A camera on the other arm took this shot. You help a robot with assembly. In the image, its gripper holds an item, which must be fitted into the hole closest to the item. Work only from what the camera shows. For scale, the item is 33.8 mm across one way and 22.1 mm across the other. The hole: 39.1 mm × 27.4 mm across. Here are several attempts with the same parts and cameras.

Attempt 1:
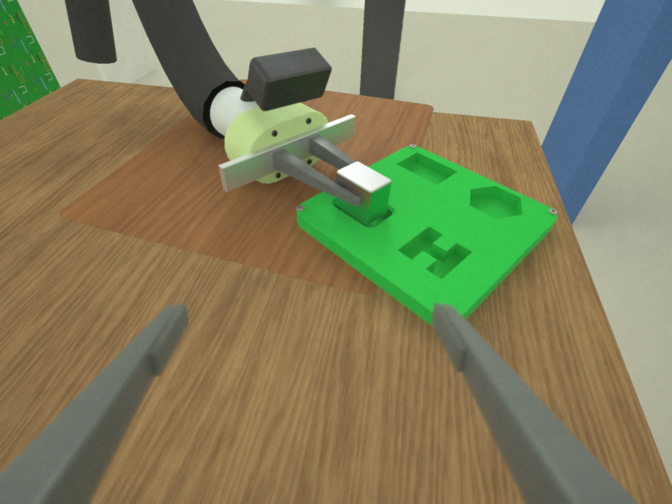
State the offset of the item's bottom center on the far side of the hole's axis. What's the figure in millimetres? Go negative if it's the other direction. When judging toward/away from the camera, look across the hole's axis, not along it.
-4
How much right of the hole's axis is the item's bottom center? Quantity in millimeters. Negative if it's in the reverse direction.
-2
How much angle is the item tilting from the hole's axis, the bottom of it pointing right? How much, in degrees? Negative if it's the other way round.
-1
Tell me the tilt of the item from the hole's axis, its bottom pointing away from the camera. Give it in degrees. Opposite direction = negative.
-1
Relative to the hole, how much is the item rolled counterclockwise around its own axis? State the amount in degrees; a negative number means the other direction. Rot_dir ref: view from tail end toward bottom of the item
0
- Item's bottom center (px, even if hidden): (360, 208)
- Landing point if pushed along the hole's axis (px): (360, 209)

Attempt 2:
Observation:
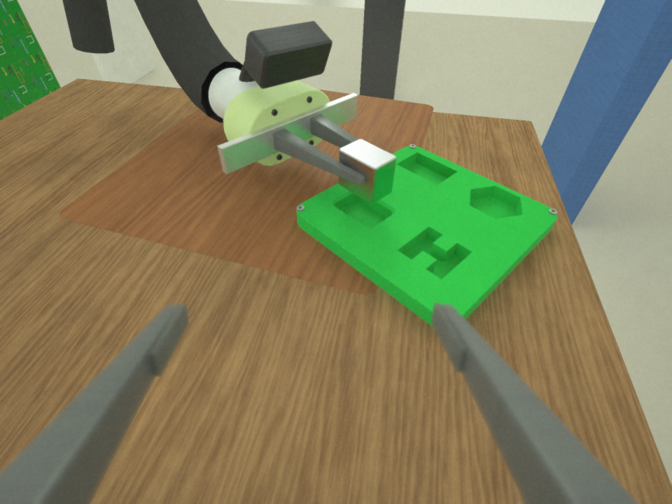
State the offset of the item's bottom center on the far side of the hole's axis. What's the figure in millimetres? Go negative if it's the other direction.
0
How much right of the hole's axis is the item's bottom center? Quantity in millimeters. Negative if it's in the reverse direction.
0
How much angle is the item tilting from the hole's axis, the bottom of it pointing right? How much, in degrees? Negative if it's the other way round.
0
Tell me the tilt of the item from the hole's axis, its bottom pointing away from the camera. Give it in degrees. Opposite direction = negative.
0
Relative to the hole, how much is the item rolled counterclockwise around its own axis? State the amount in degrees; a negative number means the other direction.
0
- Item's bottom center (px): (364, 188)
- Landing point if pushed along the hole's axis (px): (363, 206)

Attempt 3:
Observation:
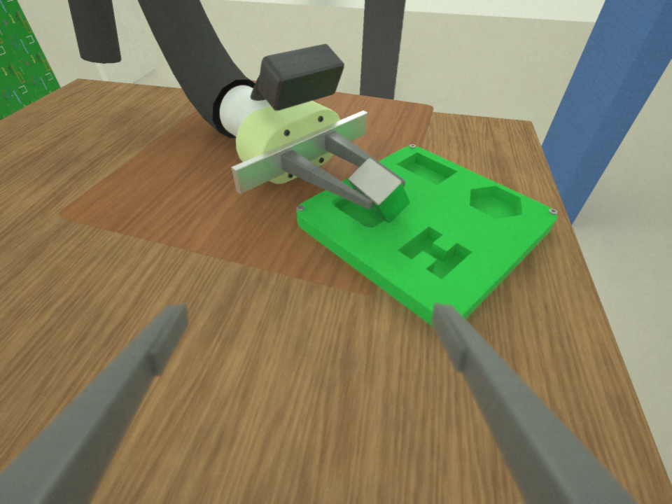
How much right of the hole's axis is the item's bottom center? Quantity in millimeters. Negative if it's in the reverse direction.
15
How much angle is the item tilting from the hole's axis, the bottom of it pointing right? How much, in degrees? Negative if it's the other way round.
20
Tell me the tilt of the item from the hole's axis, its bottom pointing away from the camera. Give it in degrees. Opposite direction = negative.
24
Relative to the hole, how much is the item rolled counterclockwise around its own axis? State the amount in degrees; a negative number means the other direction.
-8
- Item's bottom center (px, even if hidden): (384, 201)
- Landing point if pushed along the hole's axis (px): (383, 207)

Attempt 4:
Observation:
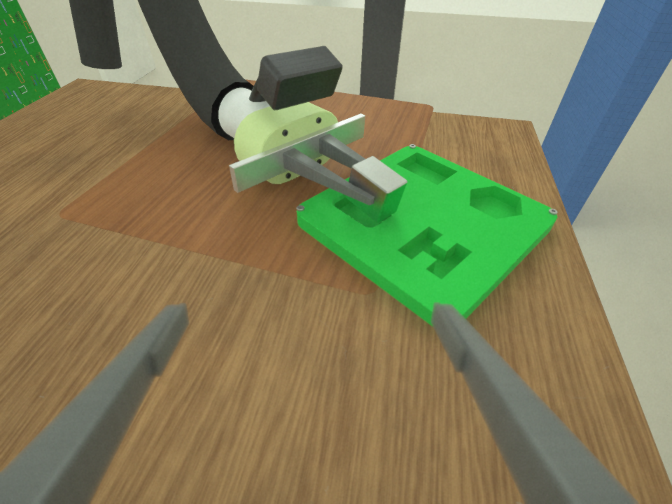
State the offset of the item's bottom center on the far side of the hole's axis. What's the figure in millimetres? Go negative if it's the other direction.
-4
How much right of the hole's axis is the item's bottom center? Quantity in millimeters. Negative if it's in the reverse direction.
5
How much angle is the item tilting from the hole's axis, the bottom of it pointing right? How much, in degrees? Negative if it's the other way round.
-8
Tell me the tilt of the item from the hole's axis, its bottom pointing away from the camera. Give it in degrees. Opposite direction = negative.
4
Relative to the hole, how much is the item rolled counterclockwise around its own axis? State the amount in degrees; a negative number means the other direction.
0
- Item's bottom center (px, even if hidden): (370, 204)
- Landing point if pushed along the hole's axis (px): (370, 210)

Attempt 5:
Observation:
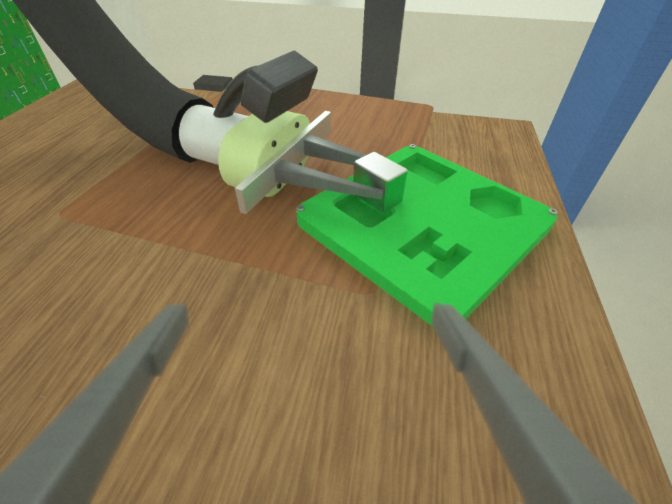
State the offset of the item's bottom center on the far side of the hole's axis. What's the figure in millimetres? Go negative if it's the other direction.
12
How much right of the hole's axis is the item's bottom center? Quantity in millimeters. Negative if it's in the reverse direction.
10
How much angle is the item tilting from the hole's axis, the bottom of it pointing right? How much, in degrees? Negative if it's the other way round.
0
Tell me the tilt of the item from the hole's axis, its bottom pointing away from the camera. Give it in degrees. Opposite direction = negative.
0
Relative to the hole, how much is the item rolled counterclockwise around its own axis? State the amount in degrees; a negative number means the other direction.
-1
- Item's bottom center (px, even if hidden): (377, 197)
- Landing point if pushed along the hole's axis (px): (377, 198)
